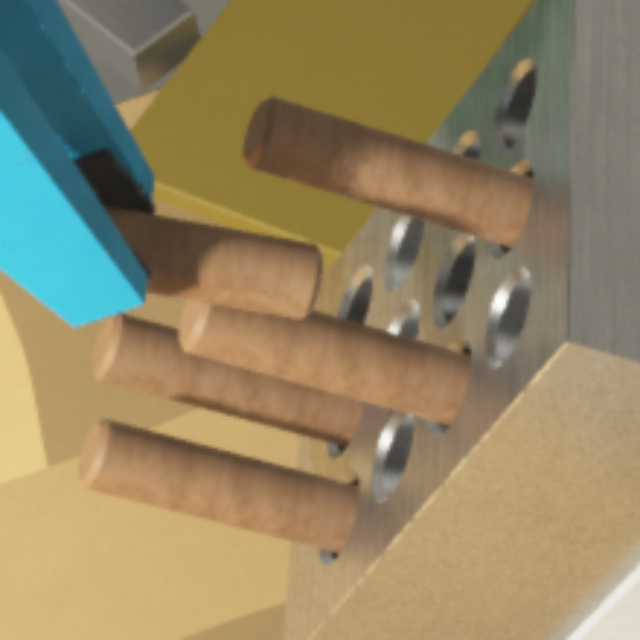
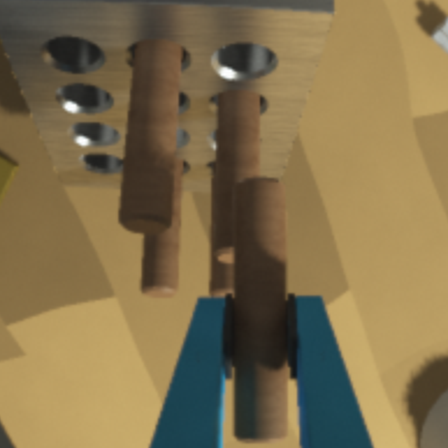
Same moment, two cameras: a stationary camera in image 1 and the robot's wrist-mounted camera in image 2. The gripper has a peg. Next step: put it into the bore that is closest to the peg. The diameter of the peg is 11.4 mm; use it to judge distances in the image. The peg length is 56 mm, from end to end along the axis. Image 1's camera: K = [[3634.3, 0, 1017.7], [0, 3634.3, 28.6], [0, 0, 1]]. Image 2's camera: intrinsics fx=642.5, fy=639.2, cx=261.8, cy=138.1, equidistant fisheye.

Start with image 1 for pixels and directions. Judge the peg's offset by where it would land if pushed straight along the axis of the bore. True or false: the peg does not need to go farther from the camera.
False
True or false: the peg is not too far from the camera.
True
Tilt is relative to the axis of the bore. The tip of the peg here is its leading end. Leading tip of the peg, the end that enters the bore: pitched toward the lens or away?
Toward the lens
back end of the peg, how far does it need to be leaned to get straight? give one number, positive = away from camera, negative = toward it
-7°
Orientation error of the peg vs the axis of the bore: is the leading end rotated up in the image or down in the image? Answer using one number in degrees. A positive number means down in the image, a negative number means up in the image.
-6
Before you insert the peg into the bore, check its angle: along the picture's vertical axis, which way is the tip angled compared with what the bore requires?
Up
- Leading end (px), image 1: (314, 282)
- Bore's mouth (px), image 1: (507, 317)
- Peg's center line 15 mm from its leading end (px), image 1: (214, 265)
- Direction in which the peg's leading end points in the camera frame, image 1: [0.92, 0.20, 0.34]
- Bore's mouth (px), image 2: (244, 62)
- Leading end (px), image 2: (259, 182)
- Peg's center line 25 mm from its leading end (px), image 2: (260, 296)
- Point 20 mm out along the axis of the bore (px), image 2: (244, 135)
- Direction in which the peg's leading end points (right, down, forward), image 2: [-0.01, -0.95, 0.31]
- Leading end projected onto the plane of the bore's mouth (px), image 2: (258, 64)
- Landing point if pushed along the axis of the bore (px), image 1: (504, 338)
